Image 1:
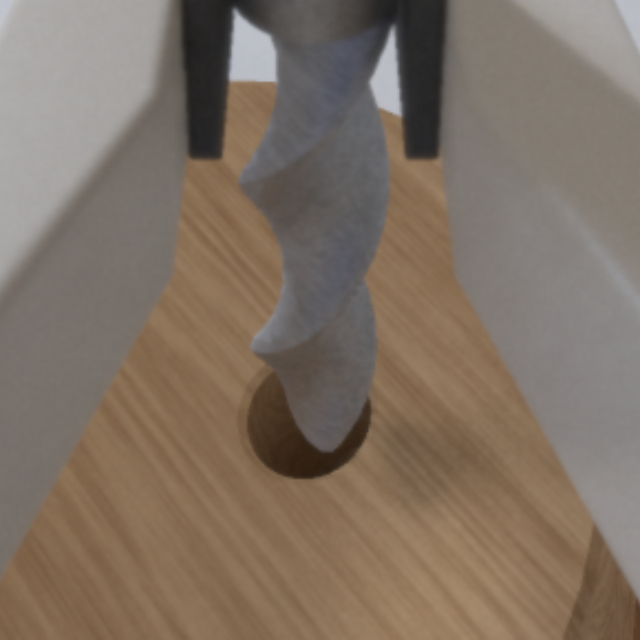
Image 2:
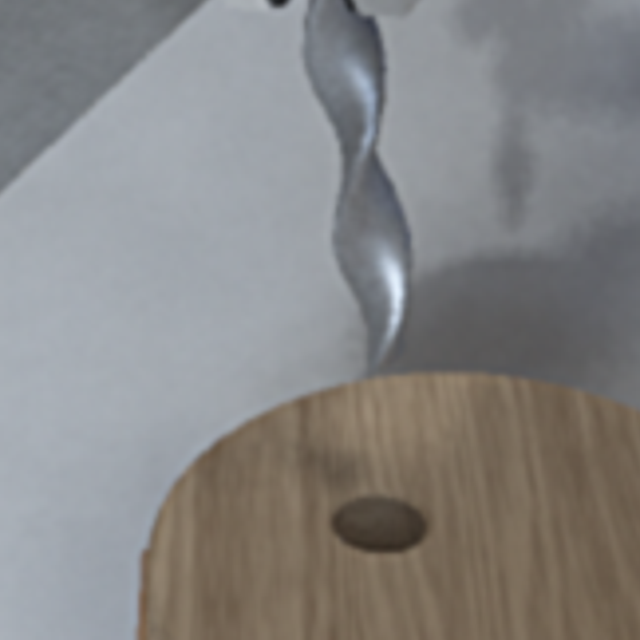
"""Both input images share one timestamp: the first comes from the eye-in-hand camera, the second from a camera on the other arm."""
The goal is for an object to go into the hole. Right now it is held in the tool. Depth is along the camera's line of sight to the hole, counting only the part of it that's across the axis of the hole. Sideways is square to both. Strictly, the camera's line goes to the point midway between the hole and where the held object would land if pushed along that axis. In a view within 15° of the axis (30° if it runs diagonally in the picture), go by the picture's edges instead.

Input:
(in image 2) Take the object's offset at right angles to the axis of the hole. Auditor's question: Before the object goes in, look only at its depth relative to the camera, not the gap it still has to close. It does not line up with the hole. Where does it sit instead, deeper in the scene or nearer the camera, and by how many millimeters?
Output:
Deeper in the scene, 9.4 mm

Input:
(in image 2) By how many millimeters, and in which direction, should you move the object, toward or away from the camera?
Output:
9.4 mm toward the camera

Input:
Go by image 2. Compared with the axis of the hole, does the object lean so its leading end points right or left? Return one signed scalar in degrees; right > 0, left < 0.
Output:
+11

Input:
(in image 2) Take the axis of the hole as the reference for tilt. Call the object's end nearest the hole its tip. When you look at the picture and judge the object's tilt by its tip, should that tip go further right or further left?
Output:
The tip should go further left.

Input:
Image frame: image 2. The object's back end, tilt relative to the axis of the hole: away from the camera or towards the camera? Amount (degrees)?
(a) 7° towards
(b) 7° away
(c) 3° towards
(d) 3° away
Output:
b

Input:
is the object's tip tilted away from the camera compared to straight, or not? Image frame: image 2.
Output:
no

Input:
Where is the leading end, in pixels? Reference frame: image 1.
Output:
[313, 396]

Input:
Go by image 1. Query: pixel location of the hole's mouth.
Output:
[306, 413]

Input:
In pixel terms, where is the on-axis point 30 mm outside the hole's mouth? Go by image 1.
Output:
[225, 276]

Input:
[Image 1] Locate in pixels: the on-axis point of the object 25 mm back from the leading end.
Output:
[313, 259]

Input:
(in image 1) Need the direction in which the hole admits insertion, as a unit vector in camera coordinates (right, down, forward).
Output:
[0.23, 0.60, 0.77]

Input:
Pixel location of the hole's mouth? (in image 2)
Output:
[380, 520]

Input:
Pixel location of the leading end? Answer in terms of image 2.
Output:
[387, 352]

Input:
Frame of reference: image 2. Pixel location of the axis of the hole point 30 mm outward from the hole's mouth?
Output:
[394, 334]

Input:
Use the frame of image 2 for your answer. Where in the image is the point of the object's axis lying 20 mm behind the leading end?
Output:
[367, 213]

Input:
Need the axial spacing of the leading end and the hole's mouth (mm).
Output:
21.0

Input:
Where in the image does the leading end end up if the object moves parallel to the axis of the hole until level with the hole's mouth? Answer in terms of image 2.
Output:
[377, 478]

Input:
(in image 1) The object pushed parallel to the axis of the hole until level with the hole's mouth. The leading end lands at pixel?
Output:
[363, 482]

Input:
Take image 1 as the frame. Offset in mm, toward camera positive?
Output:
9.3 mm

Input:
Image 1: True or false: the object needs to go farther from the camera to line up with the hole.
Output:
True

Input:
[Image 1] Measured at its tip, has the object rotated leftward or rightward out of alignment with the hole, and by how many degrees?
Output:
Leftward, 11°
